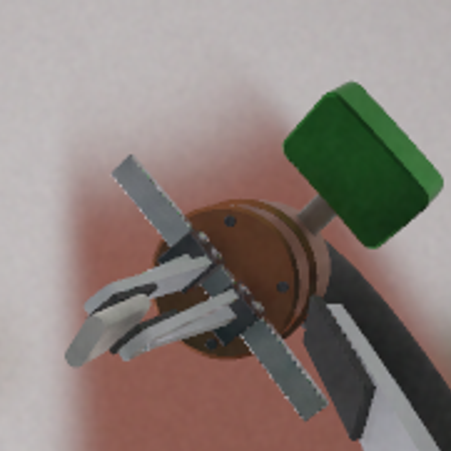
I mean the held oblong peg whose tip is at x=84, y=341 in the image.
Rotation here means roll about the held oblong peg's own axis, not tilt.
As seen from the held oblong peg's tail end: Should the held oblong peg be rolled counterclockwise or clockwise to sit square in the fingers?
Counterclockwise
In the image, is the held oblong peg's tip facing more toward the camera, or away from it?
Toward
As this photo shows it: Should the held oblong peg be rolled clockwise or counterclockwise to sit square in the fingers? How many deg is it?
Clockwise, 16°
